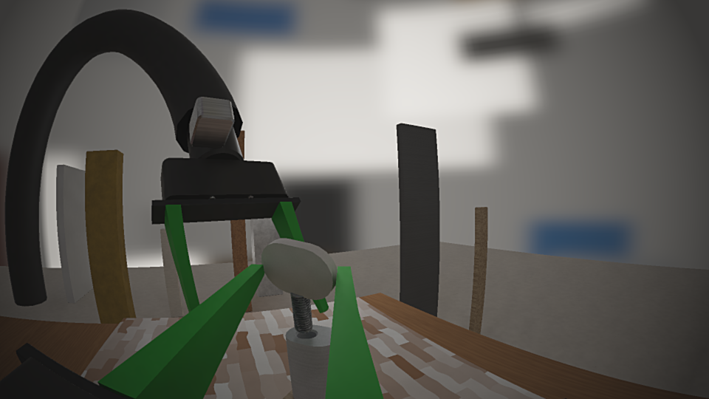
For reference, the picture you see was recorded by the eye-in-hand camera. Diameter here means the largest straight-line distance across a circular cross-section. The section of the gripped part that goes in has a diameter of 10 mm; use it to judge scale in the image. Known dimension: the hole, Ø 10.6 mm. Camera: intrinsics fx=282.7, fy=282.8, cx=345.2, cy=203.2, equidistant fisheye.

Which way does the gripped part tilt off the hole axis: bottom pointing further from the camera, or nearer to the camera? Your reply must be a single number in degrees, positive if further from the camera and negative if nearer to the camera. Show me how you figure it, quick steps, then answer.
If it were straight, the gripped part would be seen about 65° from end-on
It's seen about 46° from end-on
Its rear end leans 65 - 46 = 19° nearer to the camera, so its bottom points further from the camera
Answer: +19
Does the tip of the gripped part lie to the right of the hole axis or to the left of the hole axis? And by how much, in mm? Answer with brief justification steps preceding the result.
Bottom at [303, 327], hole at [306, 333]
Gap along the axis ≈ 3.4 mm
Pushed straight in, it lands at [304, 333]
Its miss has a component of 2.3 px to the left
Scale that way ≈ 1.83 px/mm
Offset = 2.3 / 1.83 = 1.3 mm
Answer: 1.3 mm left
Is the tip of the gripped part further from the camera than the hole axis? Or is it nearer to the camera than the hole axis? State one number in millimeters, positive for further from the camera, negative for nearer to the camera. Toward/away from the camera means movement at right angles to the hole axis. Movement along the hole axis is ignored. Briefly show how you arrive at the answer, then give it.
Bottom at [303, 327], hole at [306, 333]
Gap along the axis ≈ 3.4 mm
Pushed straight in, it lands at [304, 333]
Its miss has a component of 0.8 px further from the camera
Scale that way ≈ 0.8 px/mm
Offset = 0.8 / 0.8 = 1.0 mm
Answer: +1.0
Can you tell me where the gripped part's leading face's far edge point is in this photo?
[303, 321]
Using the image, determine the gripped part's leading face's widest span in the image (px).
18
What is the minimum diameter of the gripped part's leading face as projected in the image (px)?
12
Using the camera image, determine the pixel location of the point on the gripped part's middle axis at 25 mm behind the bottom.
[299, 291]
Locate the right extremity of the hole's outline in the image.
[316, 333]
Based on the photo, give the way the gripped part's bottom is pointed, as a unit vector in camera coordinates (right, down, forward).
[0.00, 0.95, 0.32]
